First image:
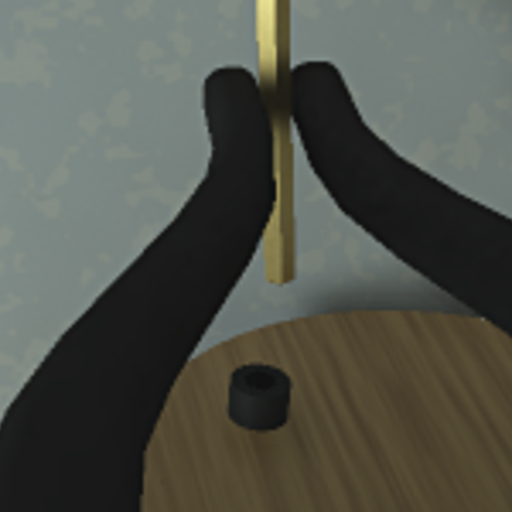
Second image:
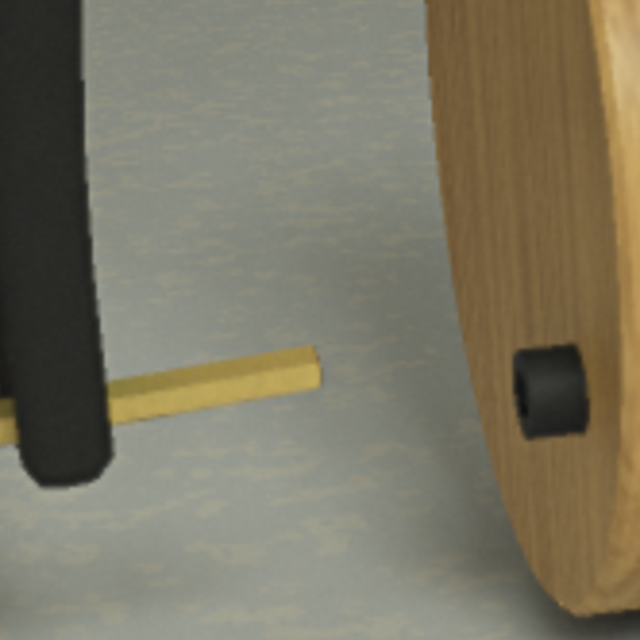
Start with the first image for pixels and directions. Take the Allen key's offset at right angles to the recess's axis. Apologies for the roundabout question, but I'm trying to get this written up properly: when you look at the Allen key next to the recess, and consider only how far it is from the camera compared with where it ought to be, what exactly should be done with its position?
Move it farther from the camera
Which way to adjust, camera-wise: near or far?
Far.
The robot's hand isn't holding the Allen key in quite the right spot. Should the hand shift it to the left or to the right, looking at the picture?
It should shift it to the left.
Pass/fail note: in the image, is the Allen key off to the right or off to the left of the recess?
Off to the right
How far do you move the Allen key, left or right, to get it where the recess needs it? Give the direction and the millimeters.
1.1 mm left
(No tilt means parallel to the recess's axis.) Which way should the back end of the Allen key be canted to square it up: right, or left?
It should be canted right.
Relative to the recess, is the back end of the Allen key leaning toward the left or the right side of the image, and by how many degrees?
Toward the left side, 6 degrees
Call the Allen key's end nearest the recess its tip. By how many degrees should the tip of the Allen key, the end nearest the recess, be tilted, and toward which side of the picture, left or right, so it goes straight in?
6° to the left
